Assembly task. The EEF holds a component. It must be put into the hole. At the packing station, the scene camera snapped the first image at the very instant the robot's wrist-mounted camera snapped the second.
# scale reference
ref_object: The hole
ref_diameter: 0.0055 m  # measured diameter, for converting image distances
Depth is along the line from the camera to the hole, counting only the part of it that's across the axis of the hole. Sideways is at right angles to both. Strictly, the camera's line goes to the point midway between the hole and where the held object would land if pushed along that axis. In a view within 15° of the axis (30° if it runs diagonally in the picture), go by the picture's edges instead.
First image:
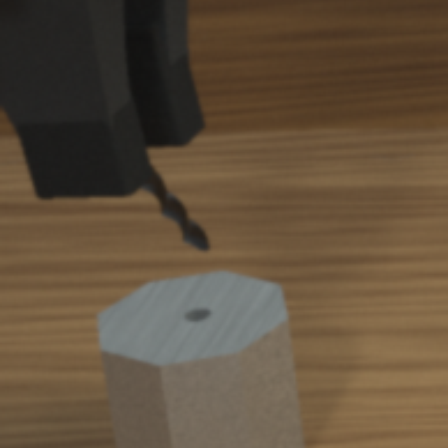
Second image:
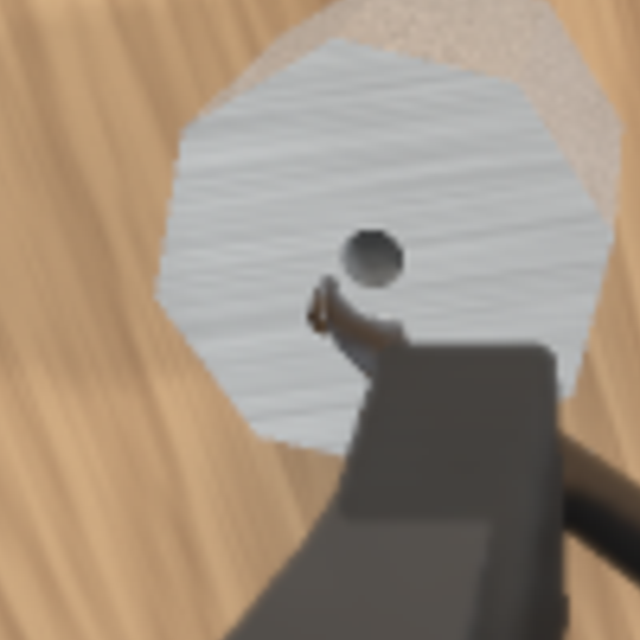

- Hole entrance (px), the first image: (197, 314)
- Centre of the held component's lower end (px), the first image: (200, 245)
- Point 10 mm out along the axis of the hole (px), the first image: (191, 274)
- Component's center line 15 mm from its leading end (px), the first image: (174, 211)
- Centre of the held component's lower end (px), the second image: (323, 303)
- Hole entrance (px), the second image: (372, 259)
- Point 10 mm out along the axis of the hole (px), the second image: (352, 301)
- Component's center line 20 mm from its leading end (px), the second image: (445, 392)
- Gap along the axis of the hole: 17 mm
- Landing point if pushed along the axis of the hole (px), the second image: (360, 232)
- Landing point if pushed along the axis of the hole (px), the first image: (210, 313)
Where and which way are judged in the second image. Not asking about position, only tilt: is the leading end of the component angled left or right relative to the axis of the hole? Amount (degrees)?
30 degrees left
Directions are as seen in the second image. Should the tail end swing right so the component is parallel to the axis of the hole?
No
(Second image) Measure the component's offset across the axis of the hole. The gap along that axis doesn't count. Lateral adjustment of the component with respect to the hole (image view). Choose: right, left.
Right
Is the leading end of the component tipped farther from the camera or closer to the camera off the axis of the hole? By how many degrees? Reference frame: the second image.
18 degrees farther
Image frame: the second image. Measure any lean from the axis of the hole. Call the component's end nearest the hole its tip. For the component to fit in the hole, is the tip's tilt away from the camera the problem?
Yes
